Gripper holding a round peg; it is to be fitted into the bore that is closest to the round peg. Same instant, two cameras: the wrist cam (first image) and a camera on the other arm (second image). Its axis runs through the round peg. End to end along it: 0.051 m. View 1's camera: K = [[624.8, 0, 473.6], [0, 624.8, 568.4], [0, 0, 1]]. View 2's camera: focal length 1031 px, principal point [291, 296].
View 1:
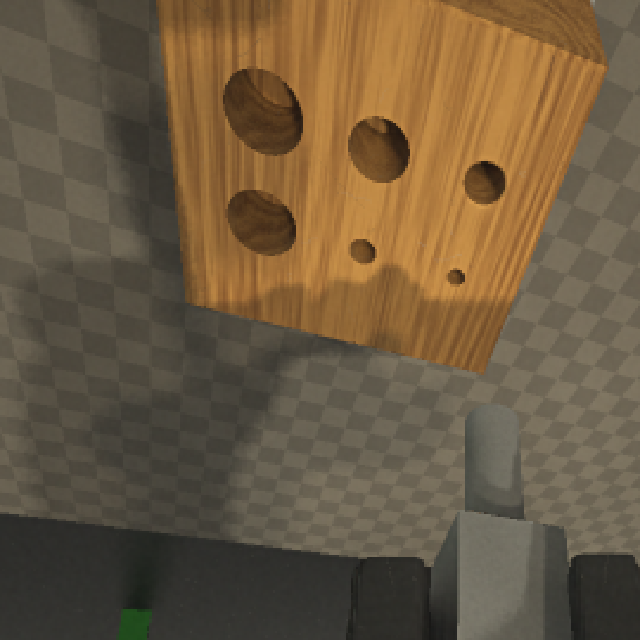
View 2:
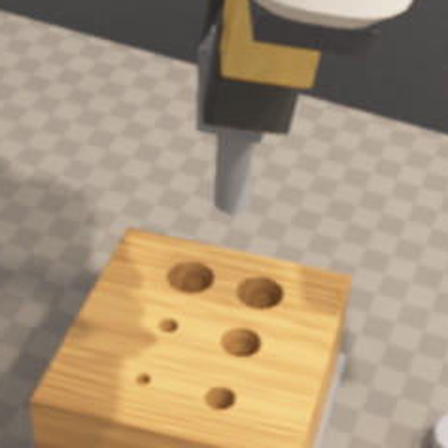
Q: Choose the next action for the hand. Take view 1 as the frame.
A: It's lined up and straight, so push it straight in.
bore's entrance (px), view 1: [484, 184]
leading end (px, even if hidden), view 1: [491, 418]
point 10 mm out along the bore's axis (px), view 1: [485, 206]
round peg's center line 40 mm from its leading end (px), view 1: [496, 613]
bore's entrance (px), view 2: [220, 397]
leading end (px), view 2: [231, 206]
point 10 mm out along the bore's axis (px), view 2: [221, 376]
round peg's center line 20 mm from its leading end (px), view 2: [235, 146]
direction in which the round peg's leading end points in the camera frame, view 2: [-0.09, 0.73, 0.68]
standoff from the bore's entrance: 80 mm
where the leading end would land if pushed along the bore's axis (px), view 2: [220, 397]
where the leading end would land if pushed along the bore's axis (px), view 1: [485, 184]
